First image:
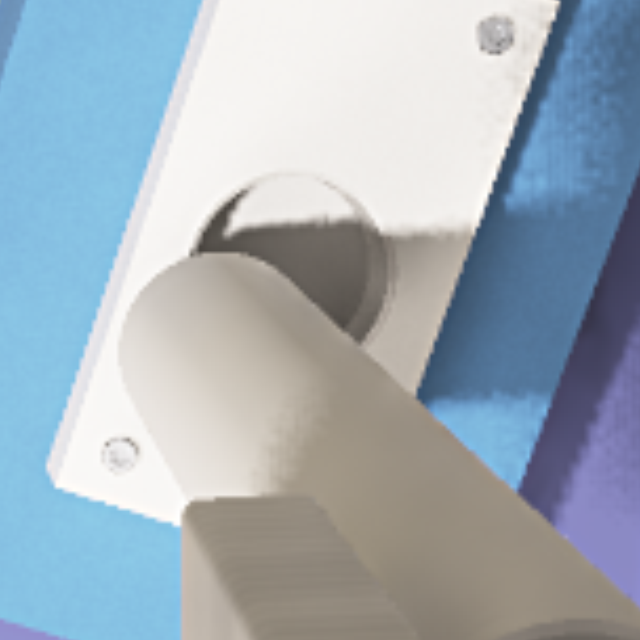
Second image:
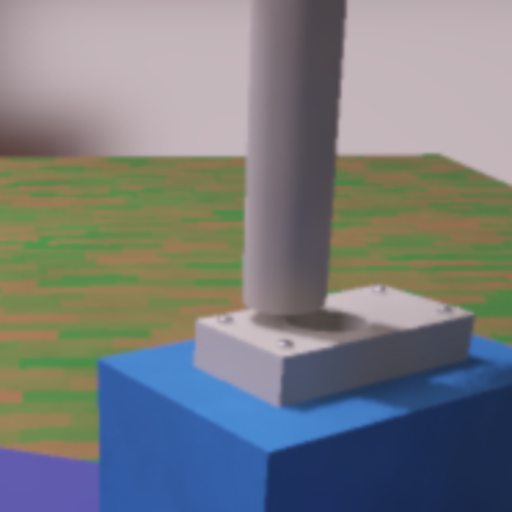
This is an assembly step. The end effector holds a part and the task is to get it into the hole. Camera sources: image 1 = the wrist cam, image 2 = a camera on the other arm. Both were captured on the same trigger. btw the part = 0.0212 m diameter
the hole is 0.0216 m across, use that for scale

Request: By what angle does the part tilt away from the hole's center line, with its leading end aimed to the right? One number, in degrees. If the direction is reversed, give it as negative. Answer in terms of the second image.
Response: +1
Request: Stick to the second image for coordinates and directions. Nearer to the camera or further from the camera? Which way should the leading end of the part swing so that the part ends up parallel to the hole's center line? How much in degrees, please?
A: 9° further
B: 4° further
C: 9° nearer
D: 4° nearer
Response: D
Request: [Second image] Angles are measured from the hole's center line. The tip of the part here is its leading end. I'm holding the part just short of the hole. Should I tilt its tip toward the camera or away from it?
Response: Toward the camera.
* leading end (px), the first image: (216, 350)
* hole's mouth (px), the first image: (291, 277)
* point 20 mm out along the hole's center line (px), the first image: (326, 297)
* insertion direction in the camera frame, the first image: [-0.03, -0.24, 0.97]
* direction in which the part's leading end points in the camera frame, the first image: [-0.04, -0.31, 0.95]
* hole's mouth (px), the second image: (326, 318)
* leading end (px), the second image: (284, 300)
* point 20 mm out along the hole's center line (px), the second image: (334, 241)
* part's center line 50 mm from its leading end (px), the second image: (294, 95)
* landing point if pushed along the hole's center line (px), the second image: (283, 318)
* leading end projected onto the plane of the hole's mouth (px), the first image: (210, 345)
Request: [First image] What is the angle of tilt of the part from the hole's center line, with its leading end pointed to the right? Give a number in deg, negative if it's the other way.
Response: -1
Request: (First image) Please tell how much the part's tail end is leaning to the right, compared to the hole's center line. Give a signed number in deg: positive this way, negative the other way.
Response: +1
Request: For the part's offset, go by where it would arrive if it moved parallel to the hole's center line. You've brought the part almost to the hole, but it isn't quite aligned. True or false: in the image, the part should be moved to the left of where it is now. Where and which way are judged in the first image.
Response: False
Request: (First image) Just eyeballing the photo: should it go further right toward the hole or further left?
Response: It should go further right.
